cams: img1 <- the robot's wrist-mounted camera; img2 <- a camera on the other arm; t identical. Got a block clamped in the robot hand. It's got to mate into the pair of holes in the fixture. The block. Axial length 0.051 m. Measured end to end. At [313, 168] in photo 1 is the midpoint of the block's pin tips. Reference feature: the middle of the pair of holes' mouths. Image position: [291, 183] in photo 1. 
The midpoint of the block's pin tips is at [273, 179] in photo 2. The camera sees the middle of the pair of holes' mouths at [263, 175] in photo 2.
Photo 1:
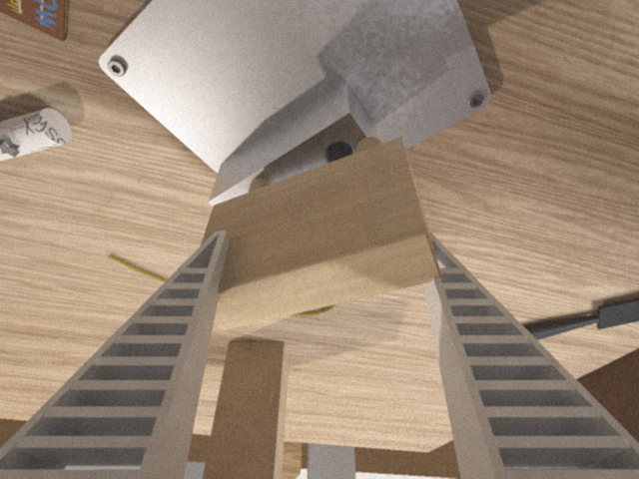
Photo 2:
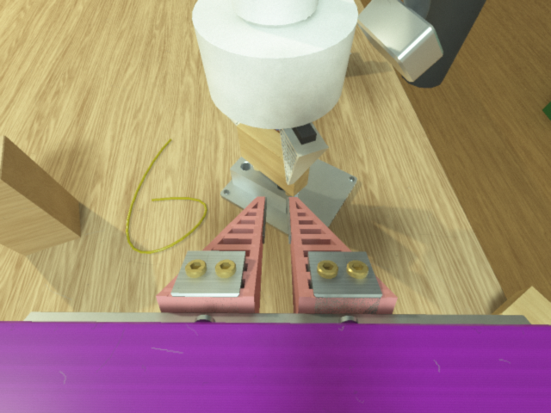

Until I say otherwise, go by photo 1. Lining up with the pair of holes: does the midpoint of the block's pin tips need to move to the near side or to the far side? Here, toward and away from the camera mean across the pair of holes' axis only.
Far side
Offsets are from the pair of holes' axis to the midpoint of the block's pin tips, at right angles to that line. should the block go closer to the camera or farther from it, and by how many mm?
farther from the camera, 7.3 mm
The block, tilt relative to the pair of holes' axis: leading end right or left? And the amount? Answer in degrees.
1° right
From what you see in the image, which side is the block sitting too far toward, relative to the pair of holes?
The right
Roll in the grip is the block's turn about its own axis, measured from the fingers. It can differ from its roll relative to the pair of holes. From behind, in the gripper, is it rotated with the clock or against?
against
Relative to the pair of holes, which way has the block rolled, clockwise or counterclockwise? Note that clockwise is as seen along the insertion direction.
Clockwise
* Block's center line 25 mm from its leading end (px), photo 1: [310, 218]
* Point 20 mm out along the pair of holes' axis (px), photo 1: [287, 221]
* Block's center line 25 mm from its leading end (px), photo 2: [273, 161]
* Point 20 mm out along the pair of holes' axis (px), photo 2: [262, 161]
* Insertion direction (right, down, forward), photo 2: [0.01, 0.51, 0.86]
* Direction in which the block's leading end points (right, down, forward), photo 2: [0.01, 0.52, 0.85]
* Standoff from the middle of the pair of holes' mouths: 0.4 mm
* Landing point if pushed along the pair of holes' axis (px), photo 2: [273, 179]
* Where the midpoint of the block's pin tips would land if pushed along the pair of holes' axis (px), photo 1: [313, 167]
